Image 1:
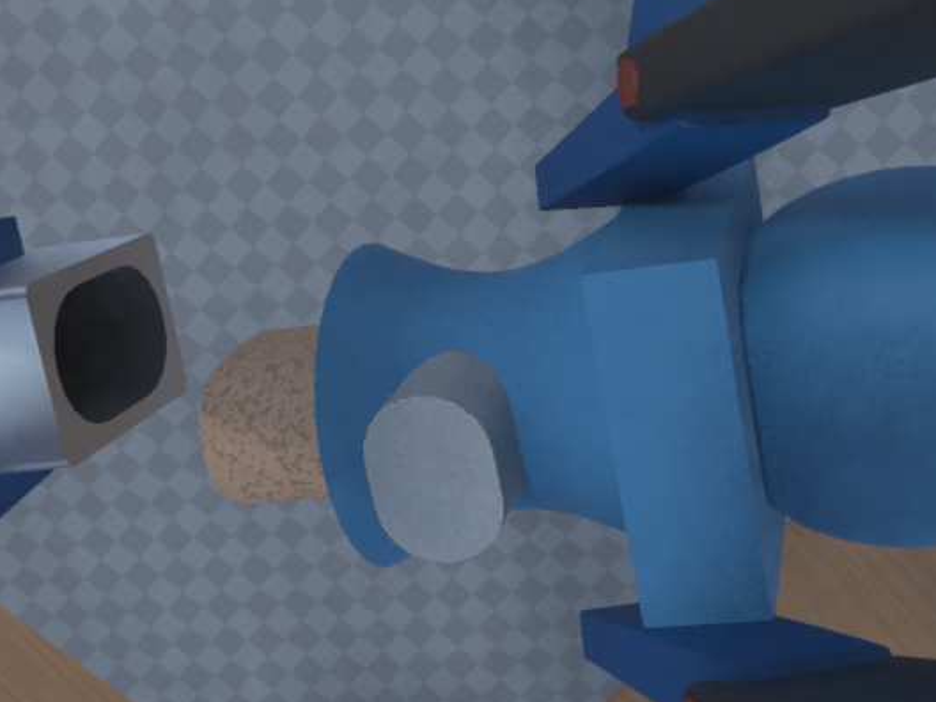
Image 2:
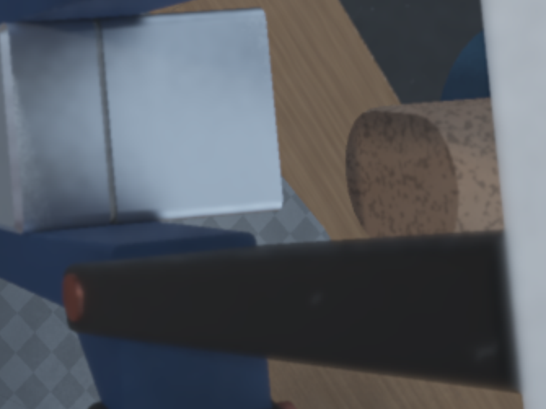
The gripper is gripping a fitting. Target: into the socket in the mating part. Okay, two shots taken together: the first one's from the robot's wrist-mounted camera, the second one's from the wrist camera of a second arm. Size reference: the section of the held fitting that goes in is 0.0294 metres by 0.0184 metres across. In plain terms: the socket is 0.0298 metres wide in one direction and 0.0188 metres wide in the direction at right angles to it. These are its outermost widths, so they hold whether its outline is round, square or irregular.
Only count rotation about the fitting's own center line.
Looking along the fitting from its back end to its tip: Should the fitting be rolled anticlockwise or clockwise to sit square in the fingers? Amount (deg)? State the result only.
20.4° clockwise
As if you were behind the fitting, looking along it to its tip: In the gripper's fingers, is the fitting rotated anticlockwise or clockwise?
anticlockwise
